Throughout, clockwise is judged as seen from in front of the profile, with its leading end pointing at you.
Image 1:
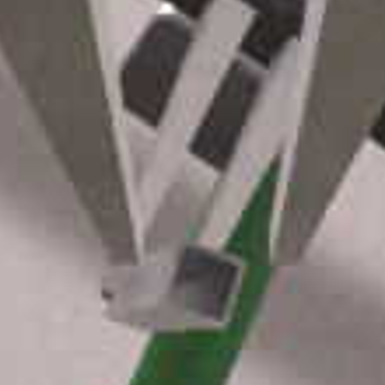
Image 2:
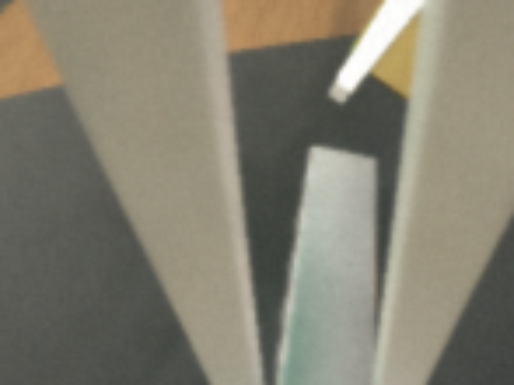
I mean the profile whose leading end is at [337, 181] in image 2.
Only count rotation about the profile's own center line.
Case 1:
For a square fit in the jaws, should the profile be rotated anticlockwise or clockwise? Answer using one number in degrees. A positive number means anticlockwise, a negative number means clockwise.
-10.8
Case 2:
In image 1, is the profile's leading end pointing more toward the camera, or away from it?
Toward
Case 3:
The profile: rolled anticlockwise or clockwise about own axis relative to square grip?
Anticlockwise
